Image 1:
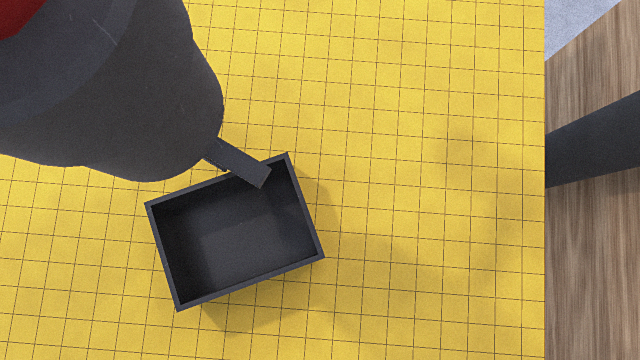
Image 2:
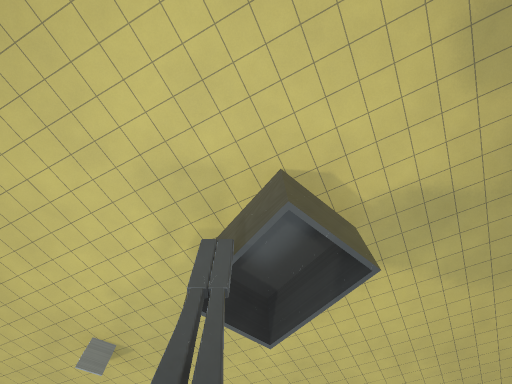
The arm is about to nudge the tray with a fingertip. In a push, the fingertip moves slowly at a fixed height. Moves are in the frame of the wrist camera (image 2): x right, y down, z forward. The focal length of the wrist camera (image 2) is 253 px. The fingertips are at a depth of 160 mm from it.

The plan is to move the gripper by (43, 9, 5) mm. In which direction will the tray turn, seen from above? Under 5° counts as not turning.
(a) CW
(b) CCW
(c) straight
a

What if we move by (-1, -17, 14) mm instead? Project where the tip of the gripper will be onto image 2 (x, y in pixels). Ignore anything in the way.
(219, 214)
